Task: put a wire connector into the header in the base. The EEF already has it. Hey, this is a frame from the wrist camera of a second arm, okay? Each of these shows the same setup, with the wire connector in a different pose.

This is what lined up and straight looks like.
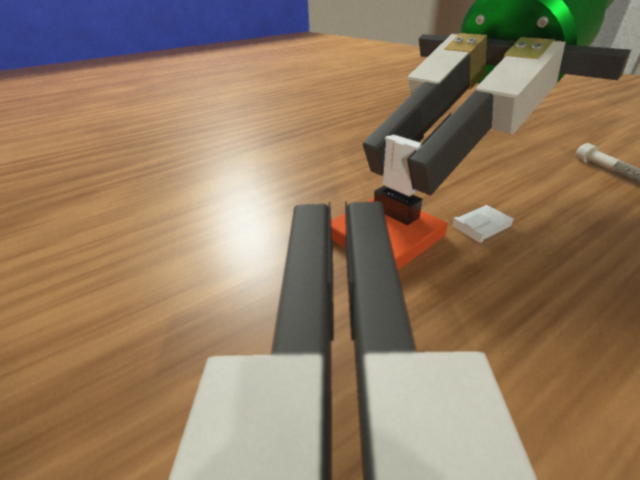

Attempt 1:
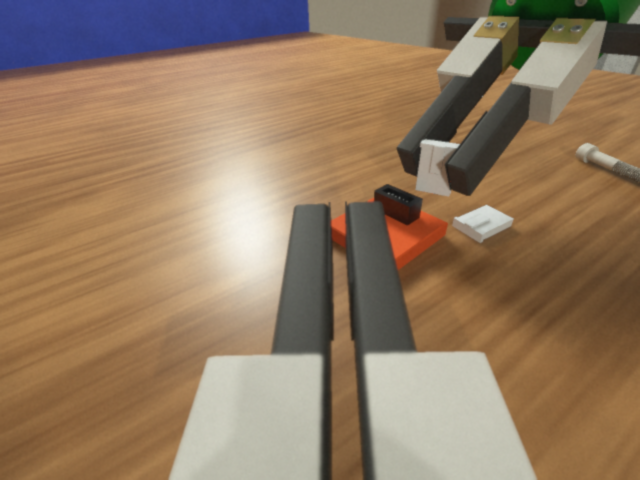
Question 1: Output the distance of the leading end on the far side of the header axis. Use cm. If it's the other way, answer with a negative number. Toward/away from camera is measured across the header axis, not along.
0.6

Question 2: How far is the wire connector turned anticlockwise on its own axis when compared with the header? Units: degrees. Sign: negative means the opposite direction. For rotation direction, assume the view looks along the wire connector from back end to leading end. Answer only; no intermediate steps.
20.5

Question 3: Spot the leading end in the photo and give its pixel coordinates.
(433, 191)

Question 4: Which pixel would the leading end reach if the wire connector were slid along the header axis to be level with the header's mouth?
(432, 192)

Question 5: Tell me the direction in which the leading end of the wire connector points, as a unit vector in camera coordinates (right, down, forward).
[0.04, 0.80, 0.61]

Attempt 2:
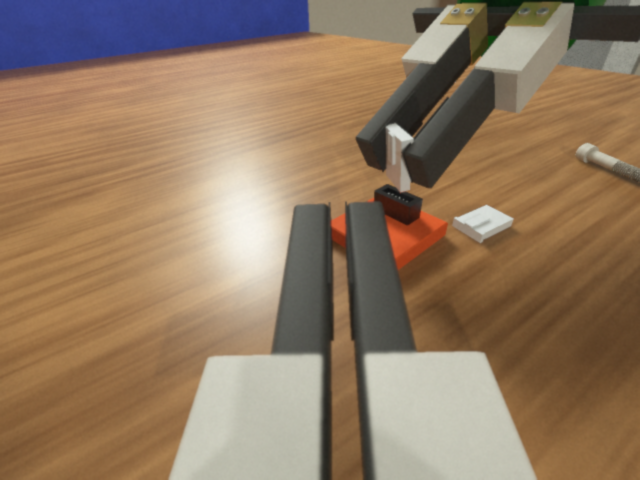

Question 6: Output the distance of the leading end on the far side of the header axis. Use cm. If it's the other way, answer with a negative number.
-0.9

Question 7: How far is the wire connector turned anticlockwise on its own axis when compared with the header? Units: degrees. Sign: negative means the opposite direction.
-27.7

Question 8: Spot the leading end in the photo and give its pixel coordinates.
(397, 182)

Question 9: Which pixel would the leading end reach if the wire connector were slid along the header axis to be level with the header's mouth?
(395, 202)

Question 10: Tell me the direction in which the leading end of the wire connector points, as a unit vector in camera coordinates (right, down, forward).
[0.13, 0.76, 0.64]
